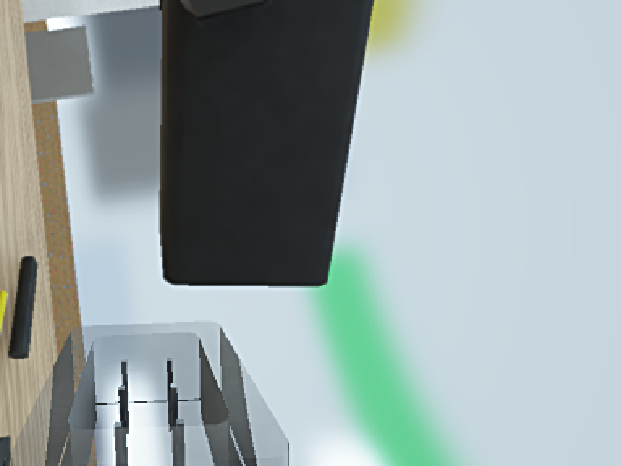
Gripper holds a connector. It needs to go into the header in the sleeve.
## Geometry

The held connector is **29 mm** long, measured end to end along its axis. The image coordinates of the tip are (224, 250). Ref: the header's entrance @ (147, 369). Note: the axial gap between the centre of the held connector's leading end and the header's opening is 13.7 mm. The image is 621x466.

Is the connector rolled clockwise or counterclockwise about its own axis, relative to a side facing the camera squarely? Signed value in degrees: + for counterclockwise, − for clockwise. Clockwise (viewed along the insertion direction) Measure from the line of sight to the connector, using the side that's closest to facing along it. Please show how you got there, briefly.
Across its tip, its midline runs from (160, 249) to (289, 250)
Square to the camera, that would run from (161, 244) to (294, 255)
So it's rolled about 13° counterclockwise
Final answer: 13
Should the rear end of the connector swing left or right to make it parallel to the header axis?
Left
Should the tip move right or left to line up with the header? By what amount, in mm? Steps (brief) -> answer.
Tip at (224, 250), header at (147, 369)
Gap along the axis ≈ 13.7 mm
Pushed straight in, it lands at (226, 365)
Its miss has a component of 79.3 px right
Scale that way ≈ 8.62 px/mm
Offset = 79.3 / 8.62 = 9.2 mm
Final answer: 9.2 mm left
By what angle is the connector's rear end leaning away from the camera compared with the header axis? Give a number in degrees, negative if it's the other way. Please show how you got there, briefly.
If it were straight, the connector would be seen about 80° from end-on
It's seen about 70° from end-on
Its rear end leans 80 - 70 = 10° towards the camera, so its tip points away from the camera
Final answer: -10
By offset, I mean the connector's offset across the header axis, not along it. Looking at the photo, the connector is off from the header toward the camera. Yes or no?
No
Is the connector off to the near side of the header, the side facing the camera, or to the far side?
far
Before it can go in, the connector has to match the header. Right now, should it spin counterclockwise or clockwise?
counterclockwise
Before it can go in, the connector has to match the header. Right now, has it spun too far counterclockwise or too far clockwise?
clockwise
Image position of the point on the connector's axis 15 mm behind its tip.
(234, 109)
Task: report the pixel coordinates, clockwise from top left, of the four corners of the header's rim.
(94, 335), (196, 331), (233, 423), (64, 430)
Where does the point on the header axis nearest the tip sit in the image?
(142, 253)
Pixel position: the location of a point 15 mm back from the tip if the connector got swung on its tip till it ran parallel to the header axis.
(223, 113)
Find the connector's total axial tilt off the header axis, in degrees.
10
